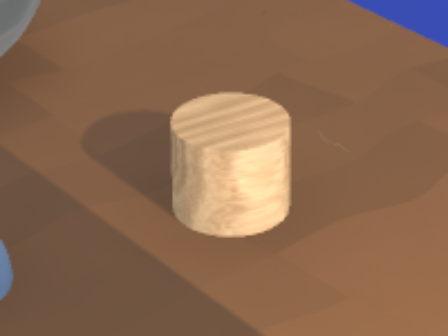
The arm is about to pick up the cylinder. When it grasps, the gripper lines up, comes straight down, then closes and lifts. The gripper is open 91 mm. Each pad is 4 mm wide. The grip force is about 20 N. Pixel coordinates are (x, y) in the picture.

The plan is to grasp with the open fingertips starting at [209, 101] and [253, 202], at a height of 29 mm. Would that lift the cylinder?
Yes
